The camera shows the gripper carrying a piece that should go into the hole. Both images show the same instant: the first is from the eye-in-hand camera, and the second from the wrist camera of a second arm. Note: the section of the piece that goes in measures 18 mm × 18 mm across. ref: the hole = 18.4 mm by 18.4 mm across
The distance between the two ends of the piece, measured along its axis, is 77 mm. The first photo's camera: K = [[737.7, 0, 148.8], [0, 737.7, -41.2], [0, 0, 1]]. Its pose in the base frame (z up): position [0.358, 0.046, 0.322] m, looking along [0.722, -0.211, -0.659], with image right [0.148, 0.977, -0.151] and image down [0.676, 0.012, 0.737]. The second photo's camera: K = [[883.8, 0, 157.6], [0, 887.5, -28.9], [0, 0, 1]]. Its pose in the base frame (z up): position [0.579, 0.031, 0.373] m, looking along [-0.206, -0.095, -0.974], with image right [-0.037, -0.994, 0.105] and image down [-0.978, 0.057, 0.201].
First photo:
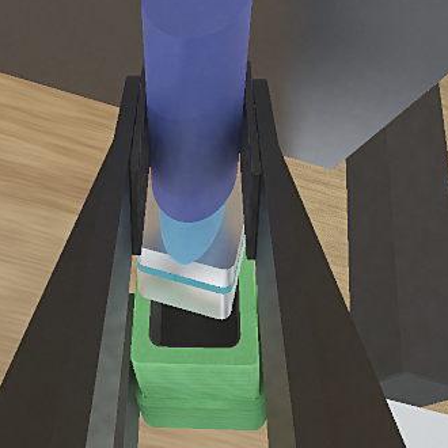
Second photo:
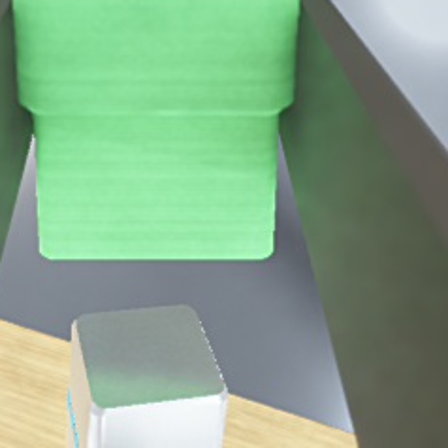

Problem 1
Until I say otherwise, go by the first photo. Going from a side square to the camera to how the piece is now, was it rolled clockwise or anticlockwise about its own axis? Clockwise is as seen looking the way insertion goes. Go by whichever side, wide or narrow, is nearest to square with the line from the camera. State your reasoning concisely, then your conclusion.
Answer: Across its tip, its midline runs from [152, 254] to [235, 277]
Square to the camera, that would run from [150, 264] to [236, 267]
So it's rolled about 13° clockwise
Final answer: Clockwise
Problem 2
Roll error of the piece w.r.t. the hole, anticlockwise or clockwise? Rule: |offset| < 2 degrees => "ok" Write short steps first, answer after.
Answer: Across its tip, its midline runs from [152, 254] to [235, 277]
Matched to the hole, that would run from [150, 264] to [236, 267]
So it's rolled about 13° clockwise
Final answer: Clockwise
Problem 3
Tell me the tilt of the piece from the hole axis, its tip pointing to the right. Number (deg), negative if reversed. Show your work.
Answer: Tip at [193, 266]
50 mm back along its center line: [195, 109]
If it were straight, that would be at [171, 109]
The difference has a component of 23.9 px to the right
At about 6.5 px/mm, that's 23.9 / 6.5 = 3.7 mm
Its rear end leans asin(3.7 / 50) = 4° that way, so its tip points to the left
Final answer: -4
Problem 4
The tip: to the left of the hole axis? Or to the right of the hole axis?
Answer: Right
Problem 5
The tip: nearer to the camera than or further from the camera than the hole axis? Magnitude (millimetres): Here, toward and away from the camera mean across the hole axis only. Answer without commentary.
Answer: Nearer, 3.1 mm
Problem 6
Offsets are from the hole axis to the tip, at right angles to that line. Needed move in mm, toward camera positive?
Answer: -3.1 mm
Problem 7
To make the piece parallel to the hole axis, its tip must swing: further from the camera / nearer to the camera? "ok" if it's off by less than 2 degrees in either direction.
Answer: ok
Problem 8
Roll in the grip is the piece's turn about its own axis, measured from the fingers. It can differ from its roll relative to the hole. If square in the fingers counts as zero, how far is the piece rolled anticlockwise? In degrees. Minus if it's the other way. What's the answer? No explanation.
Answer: -13
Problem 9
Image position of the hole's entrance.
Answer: [194, 300]
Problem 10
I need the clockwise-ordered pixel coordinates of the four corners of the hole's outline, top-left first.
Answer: [155, 260], [235, 260], [238, 345], [151, 343]
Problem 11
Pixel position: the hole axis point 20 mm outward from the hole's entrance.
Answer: [188, 256]
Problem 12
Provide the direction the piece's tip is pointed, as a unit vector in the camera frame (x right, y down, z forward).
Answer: [0.03, 0.75, 0.66]
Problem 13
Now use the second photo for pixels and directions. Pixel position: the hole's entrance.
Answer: [156, 196]
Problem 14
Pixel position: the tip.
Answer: [147, 352]
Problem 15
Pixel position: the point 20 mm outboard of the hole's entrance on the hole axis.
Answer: [156, 326]
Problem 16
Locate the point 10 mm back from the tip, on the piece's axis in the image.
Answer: [142, 412]
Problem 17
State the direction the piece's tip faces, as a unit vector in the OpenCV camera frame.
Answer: [0.07, -0.95, -0.31]
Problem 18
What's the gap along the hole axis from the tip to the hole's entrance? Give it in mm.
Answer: 21.7 mm
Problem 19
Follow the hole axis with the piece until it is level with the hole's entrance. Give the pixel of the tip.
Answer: [146, 209]
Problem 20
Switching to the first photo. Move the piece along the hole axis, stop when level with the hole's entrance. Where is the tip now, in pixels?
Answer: [200, 314]
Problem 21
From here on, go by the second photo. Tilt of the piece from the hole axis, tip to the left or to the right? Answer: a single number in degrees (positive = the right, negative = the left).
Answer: 4
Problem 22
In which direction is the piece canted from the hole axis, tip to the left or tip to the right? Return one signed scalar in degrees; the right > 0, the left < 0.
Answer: 4
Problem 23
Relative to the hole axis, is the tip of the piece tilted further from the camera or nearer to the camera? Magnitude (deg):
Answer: 0 degrees
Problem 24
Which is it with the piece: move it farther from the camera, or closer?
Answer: Move it farther from the camera, 2.9 mm.
